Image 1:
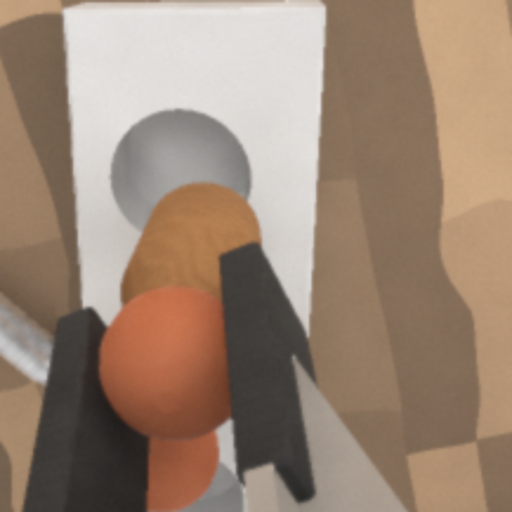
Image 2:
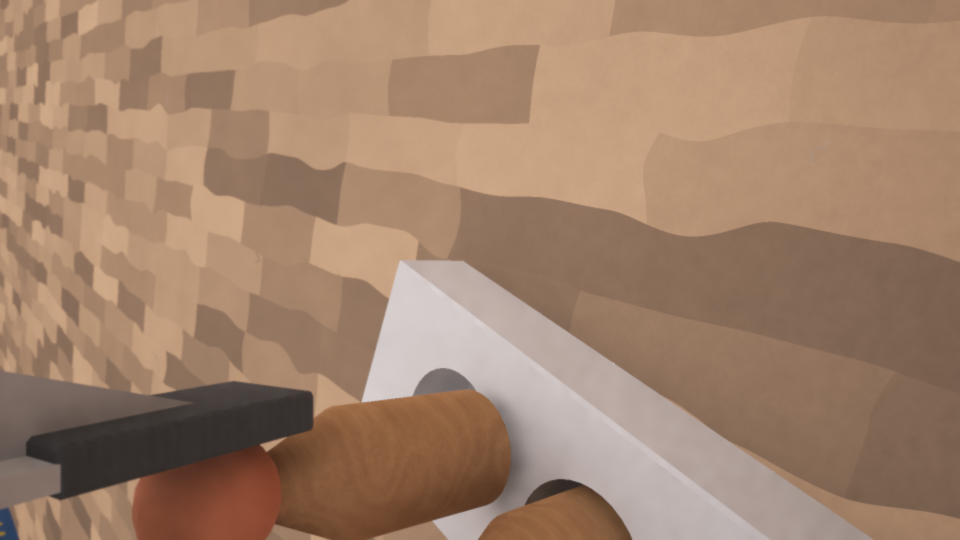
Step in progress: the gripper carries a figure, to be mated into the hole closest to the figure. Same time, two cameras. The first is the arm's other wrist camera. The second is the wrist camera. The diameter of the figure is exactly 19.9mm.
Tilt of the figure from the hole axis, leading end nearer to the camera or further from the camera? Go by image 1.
Further

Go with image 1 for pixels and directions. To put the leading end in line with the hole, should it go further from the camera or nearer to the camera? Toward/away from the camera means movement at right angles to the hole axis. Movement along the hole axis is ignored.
Nearer

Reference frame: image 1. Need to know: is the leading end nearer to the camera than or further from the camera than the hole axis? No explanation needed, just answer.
Further

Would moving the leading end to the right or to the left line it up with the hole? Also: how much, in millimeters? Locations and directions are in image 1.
Left, 6.9 mm
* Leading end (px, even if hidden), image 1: [203, 237]
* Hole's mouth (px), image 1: [180, 179]
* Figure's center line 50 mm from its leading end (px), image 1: [171, 382]
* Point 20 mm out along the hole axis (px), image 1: [164, 217]
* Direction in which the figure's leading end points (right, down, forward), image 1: [0.11, -0.33, 0.94]
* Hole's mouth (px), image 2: [447, 432]
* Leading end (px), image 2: [473, 446]
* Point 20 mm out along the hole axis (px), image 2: [356, 452]
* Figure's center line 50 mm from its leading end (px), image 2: [171, 507]
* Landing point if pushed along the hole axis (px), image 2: [484, 443]
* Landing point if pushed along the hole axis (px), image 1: [204, 231]

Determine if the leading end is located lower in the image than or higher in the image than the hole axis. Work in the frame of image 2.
Lower

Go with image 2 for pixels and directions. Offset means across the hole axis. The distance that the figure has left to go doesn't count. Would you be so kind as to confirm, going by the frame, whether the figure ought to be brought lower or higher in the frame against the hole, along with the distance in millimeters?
Higher, 3.4 mm
